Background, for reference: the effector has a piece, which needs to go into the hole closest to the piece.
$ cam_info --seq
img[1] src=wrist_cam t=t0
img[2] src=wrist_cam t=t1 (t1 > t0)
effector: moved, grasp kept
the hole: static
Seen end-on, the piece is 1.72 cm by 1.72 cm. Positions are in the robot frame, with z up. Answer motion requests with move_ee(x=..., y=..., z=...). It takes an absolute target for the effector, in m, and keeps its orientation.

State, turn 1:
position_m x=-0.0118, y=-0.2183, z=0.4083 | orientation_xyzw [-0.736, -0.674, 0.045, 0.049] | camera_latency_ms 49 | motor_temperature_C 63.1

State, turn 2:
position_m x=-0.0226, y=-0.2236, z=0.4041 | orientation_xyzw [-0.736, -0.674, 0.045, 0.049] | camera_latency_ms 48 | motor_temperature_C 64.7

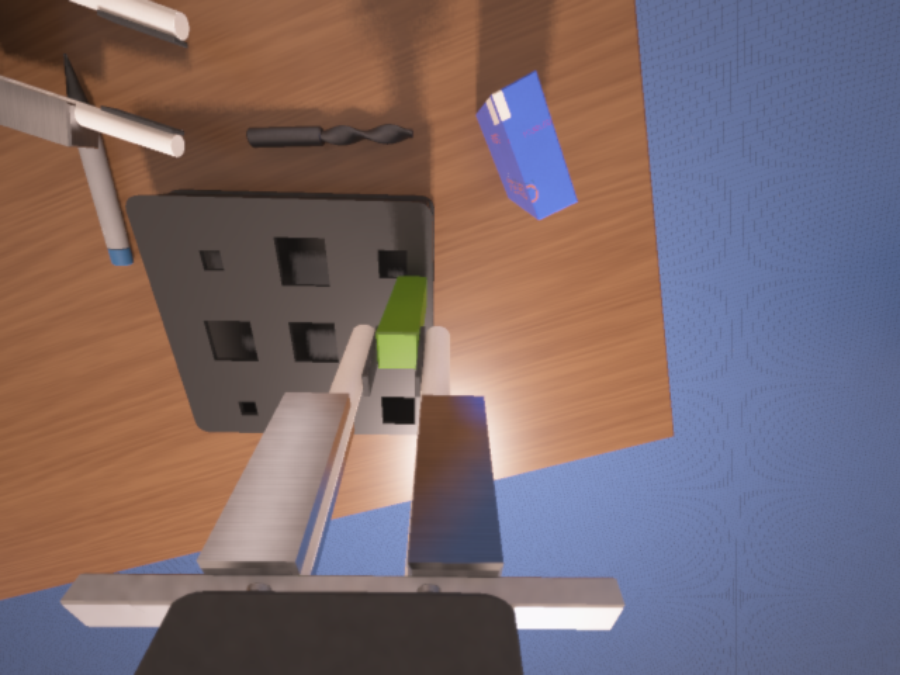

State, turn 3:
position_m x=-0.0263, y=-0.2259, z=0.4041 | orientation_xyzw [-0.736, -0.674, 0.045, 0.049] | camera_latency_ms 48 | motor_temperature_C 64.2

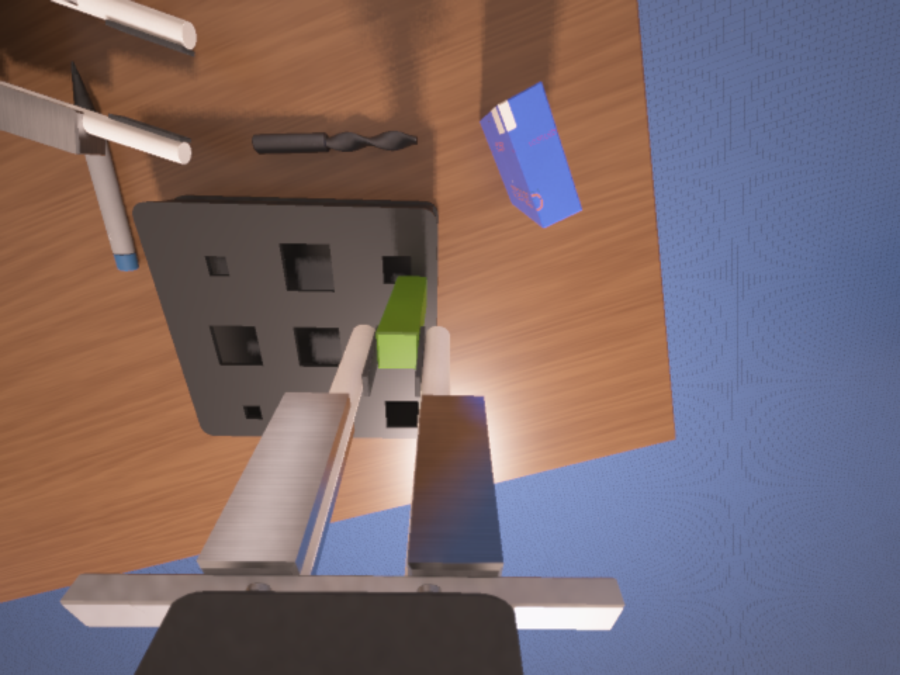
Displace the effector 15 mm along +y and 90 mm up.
move_ee(x=-0.0263, y=-0.2109, z=0.4941)

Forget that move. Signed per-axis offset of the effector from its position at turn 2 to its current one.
x=-0.0037, y=-0.0023, z=0.0000
